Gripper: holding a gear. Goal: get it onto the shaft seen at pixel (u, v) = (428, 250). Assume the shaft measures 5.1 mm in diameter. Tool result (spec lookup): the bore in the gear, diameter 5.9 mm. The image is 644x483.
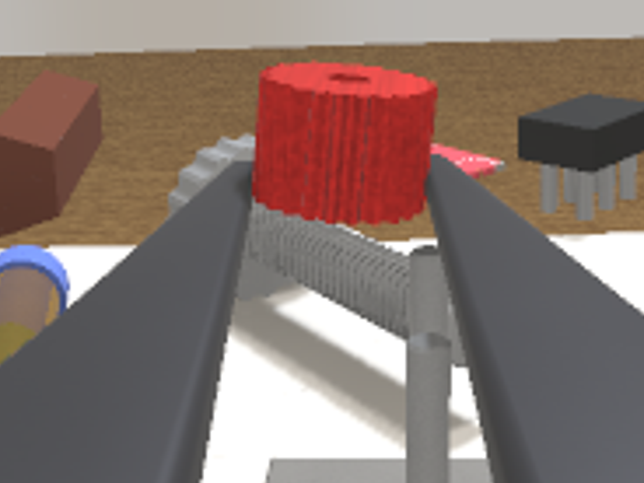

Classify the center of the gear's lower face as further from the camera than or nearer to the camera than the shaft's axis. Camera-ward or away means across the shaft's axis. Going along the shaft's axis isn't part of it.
Further

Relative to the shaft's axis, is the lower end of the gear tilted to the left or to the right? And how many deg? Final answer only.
Left, 6°
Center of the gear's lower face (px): [338, 199]
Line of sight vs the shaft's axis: 70°
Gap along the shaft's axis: 5.8 mm
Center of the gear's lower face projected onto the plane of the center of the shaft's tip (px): [339, 239]
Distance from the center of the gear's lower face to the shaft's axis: 13.1 mm
